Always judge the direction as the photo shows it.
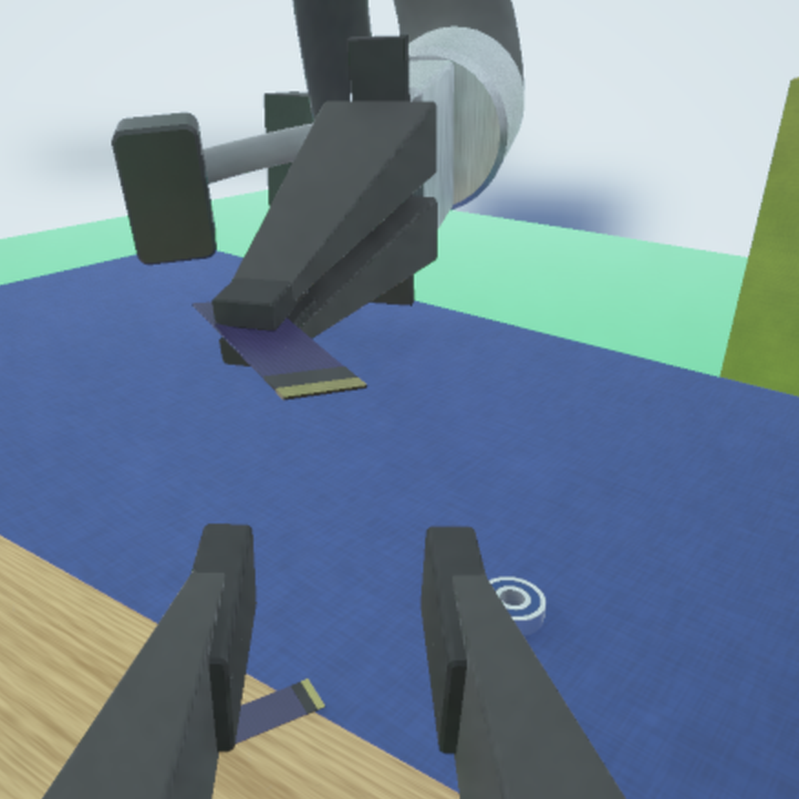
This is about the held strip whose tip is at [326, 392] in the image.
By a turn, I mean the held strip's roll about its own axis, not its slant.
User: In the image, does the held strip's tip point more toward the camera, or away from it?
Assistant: Toward
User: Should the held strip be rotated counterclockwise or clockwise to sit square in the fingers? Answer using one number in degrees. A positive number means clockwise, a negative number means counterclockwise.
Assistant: -13
